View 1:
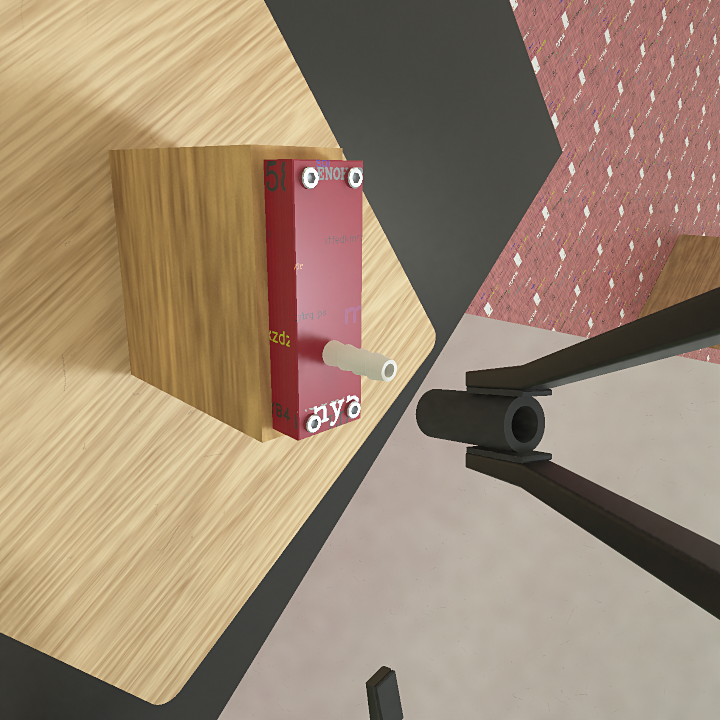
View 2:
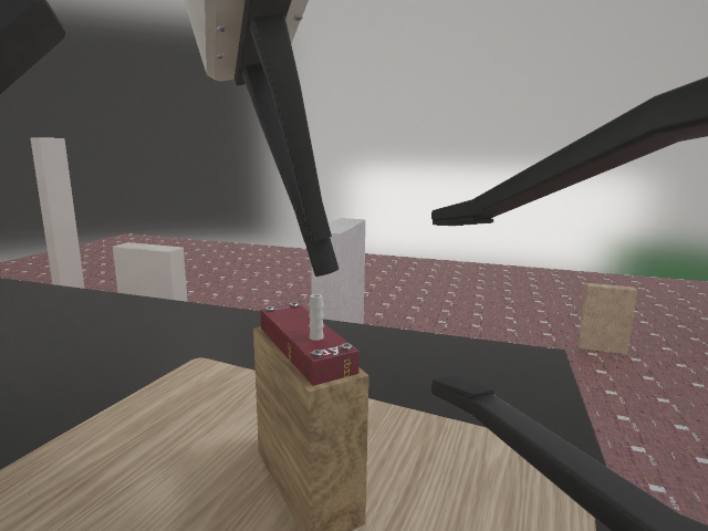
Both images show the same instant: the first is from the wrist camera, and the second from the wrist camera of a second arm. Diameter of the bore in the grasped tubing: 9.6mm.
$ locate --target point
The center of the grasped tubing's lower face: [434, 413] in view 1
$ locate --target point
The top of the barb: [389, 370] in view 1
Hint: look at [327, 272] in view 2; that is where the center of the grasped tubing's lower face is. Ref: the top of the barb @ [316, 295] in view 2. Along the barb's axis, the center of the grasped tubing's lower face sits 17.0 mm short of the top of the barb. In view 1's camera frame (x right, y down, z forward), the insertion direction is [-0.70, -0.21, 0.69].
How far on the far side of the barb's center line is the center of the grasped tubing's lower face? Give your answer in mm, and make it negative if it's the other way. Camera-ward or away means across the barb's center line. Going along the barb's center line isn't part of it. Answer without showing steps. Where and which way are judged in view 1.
7
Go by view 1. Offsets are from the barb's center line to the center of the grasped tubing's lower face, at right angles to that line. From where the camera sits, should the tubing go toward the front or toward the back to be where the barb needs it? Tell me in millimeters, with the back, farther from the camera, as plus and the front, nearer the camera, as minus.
-7 mm
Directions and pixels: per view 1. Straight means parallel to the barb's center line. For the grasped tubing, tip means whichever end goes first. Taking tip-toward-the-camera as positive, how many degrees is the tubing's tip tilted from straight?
-16 degrees
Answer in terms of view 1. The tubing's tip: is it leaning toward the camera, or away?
away
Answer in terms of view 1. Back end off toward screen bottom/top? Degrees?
Toward screen top, 8°
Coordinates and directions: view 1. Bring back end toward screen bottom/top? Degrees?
Toward screen bottom, 8°
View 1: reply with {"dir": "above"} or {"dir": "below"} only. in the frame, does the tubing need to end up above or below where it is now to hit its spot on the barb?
{"dir": "above"}
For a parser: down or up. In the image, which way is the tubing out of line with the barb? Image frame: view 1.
down
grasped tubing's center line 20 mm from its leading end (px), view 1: [479, 418]
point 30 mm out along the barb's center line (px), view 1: [465, 394]
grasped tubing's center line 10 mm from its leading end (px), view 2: [322, 256]
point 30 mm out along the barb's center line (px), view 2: [315, 248]
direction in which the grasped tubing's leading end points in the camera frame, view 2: [0.28, 0.96, 0.11]
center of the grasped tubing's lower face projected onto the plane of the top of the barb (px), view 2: [327, 300]
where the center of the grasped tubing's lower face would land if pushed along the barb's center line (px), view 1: [394, 398]
